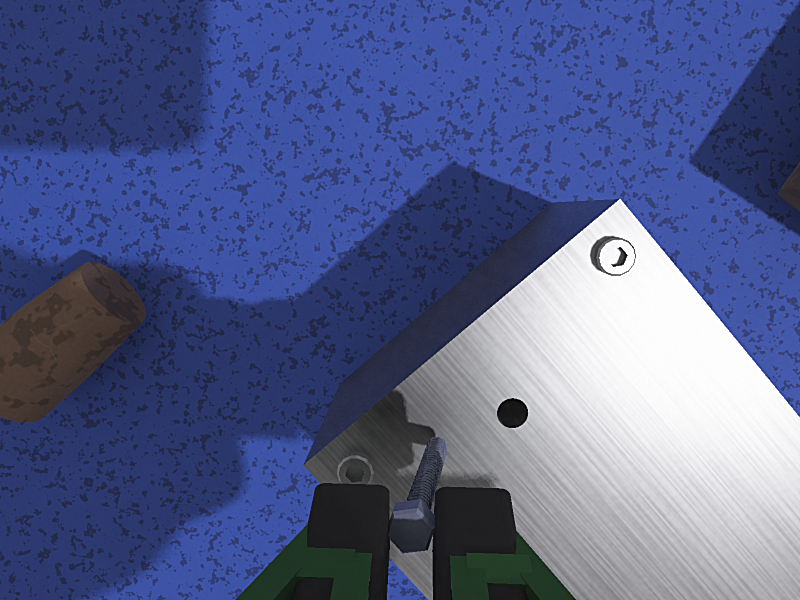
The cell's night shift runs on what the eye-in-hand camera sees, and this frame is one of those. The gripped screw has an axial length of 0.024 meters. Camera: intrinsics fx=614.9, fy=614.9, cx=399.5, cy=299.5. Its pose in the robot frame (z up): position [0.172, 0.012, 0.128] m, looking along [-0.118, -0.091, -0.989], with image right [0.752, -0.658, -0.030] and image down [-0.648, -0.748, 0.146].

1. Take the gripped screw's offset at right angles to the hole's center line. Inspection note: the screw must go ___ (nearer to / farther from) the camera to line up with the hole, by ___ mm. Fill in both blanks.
Nearer to, 1.1 mm
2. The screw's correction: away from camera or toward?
Toward the camera.
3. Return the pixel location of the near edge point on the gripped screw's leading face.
[435, 436]
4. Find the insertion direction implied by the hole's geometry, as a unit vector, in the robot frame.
[0.00, 0.00, -1.00]
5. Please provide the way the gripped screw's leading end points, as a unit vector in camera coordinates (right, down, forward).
[0.18, -0.14, 0.97]
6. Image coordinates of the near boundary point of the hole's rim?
[508, 398]
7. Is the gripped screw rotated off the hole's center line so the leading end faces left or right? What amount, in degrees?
8 degrees right
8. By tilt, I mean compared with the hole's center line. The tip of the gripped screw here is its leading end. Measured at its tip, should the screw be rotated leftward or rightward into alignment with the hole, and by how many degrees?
Leftward, 8°
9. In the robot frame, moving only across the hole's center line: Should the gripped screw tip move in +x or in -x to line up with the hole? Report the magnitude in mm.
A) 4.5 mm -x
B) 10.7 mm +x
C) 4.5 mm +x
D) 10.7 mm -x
B
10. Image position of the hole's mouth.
[512, 413]
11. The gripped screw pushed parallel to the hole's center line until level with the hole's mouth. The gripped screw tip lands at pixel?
[436, 438]
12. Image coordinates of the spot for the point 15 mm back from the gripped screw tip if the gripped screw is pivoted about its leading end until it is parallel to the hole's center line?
[441, 495]
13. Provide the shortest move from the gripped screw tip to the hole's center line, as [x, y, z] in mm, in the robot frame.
[10.7, -4.1, 0.0]
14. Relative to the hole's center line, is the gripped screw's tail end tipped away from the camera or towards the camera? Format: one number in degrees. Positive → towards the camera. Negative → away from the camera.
2
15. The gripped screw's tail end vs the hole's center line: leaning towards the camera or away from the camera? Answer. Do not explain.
towards
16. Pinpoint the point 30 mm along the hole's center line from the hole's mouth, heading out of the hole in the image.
[560, 516]
